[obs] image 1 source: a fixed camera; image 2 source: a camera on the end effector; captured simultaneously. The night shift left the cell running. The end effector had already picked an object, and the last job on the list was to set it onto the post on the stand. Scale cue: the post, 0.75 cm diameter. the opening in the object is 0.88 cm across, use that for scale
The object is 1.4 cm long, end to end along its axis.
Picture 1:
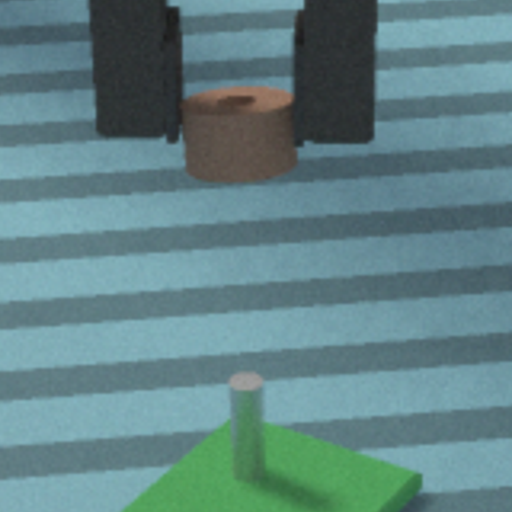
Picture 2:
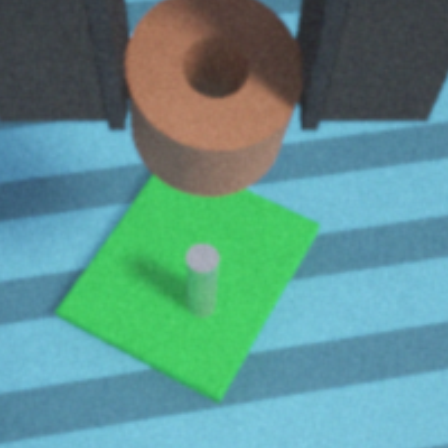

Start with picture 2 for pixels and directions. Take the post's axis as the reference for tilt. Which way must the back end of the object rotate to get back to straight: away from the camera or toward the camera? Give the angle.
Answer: Away from the camera, 11°
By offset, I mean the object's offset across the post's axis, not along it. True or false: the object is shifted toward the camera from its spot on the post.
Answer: True
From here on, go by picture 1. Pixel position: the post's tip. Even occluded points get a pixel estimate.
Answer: x=246, y=381
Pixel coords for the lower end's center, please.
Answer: x=241, y=167
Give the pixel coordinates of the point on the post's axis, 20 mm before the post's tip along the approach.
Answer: x=243, y=299
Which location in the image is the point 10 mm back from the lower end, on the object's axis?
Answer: x=237, y=118
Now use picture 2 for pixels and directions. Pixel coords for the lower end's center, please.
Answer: x=206, y=125
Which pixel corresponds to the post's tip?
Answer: x=202, y=257
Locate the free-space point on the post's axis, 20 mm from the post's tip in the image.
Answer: x=204, y=204
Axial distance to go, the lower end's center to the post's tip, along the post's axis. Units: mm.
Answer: 47.5 mm
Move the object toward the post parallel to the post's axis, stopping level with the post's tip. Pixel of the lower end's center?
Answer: x=202, y=280
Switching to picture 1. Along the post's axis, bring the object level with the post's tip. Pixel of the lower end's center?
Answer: x=247, y=367
